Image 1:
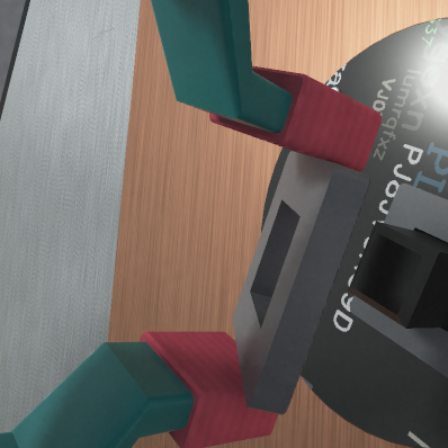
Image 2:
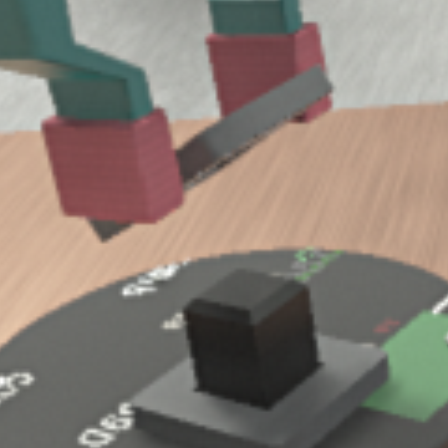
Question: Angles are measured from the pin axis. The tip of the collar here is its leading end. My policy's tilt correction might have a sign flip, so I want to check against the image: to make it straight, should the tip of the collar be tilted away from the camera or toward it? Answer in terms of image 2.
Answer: The tip should be tilted away from the camera.
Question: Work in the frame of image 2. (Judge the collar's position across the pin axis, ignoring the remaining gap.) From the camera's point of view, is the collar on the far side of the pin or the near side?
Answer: The near side
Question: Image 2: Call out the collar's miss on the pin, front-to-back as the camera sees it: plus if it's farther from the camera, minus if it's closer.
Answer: -0.8 mm
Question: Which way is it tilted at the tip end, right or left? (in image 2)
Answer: right
